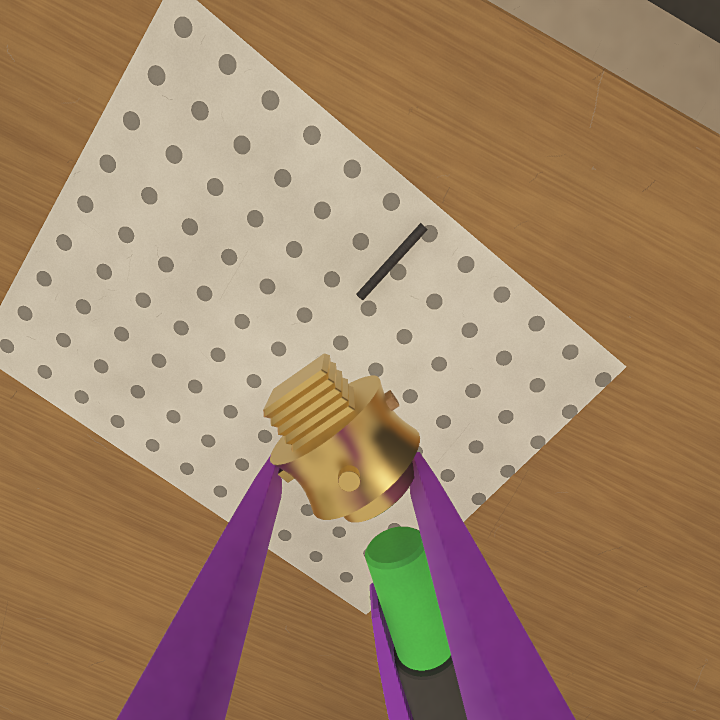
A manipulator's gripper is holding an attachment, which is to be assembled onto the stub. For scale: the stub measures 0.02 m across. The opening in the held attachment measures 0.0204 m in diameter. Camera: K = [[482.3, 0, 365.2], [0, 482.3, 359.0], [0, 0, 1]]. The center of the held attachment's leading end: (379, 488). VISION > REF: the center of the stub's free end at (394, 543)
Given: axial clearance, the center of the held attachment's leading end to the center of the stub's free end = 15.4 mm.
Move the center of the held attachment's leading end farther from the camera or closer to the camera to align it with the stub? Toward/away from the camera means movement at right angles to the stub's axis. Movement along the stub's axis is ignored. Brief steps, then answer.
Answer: Leading end at (379, 488), stub at (394, 543)
Gap along the axis ≈ 15.4 mm
Pushed straight on, it lands at (392, 529)
Its miss has a component of 14.0 px farther from the camera
Scale that way ≈ 1.83 px/mm
Offset = 14.0 / 1.83 = 7.7 mm
=> Closer
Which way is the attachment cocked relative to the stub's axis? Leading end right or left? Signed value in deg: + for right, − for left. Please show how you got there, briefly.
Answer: Leading end at (379, 488)
30 mm back along its center line: (324, 417)
If it were straight, that would be at (353, 403)
The difference has a component of 31.5 px left
At about 3.27 px/mm, that's 31.5 / 3.27 = 9.6 mm
Its tail end leans asin(9.6 / 30) = 19° that way, so its leading end points right
=> 19
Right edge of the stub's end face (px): (420, 534)
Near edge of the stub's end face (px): (399, 560)
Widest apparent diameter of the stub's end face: 56 px
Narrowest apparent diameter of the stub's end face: 34 px
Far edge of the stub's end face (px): (389, 528)
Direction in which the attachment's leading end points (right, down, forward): [0.57, 0.79, 0.22]
